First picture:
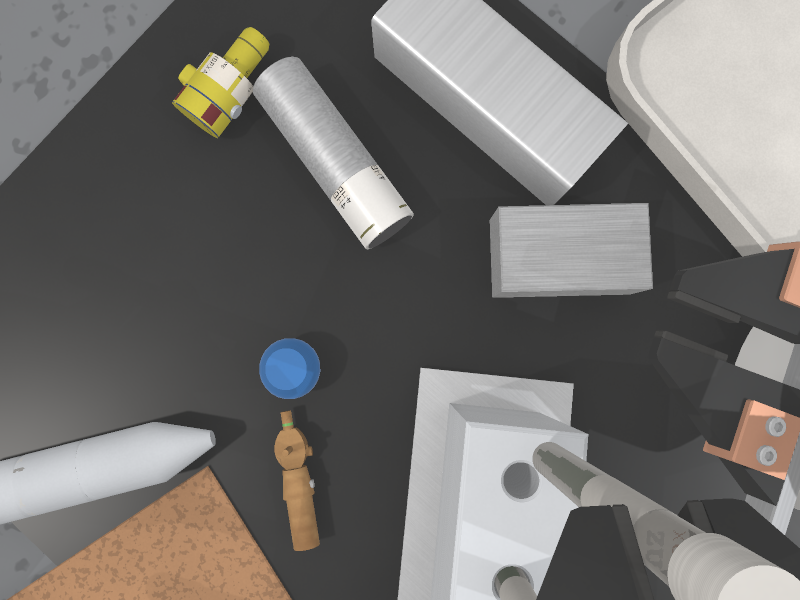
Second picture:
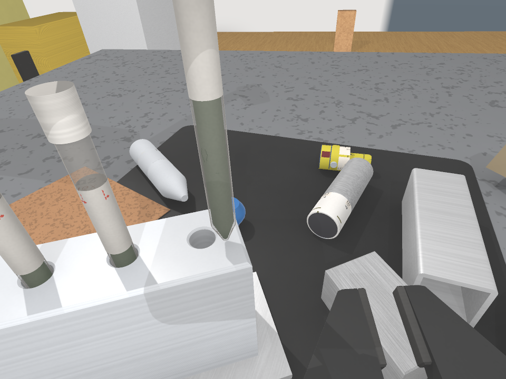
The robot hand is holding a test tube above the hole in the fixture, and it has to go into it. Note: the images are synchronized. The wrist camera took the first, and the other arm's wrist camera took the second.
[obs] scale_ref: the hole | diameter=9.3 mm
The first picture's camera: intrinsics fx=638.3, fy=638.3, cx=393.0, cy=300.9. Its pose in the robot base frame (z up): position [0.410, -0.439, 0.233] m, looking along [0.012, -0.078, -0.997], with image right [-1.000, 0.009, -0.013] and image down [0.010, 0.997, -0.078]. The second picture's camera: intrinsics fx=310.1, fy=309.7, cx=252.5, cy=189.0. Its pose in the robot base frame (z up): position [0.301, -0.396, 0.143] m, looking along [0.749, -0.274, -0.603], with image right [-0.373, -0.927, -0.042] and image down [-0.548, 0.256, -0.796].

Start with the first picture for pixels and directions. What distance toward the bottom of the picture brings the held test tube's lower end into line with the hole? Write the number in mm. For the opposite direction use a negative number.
+7
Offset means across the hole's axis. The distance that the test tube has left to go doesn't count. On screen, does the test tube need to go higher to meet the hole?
No
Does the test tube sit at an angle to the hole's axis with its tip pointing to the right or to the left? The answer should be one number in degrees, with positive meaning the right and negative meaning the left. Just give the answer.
0
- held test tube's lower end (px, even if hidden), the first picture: (542, 454)
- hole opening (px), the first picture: (521, 481)
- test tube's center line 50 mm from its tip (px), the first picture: (604, 498)
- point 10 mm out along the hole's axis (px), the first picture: (529, 489)
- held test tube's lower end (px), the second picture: (225, 238)
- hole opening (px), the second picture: (202, 237)
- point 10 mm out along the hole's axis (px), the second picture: (197, 216)
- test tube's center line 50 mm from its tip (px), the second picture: (206, 94)
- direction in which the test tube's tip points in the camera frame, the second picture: [0.04, 0.80, 0.60]
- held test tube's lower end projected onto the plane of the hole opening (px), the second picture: (225, 241)
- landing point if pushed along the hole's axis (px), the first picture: (541, 453)
